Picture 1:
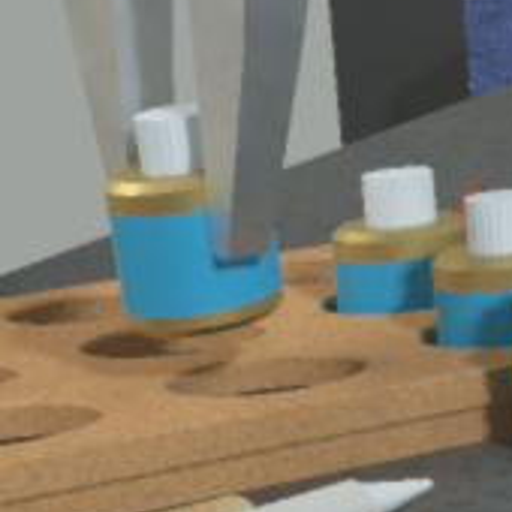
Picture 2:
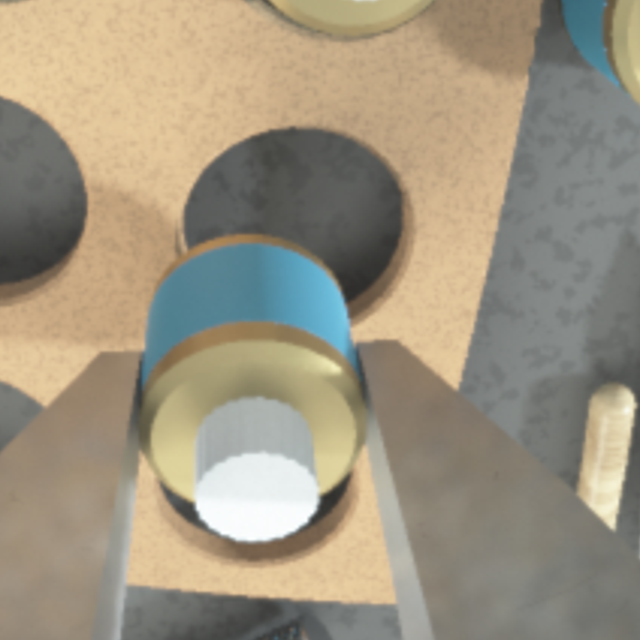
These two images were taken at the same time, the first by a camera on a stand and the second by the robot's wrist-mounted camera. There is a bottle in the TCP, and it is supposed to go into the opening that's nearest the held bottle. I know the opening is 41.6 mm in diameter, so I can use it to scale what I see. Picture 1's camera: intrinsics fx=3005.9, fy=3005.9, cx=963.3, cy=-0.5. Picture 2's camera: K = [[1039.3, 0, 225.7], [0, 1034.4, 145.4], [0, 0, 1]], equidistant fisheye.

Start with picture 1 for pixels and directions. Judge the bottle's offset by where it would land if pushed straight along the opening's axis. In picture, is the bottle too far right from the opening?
No
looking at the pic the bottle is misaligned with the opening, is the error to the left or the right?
to the left
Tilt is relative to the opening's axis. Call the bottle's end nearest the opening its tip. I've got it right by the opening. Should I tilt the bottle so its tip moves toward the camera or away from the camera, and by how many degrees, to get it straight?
Tip toward the camera, 3°
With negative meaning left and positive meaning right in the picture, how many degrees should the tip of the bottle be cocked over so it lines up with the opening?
-4°
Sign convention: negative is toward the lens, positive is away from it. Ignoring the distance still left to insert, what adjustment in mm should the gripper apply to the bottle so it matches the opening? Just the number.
-4.2
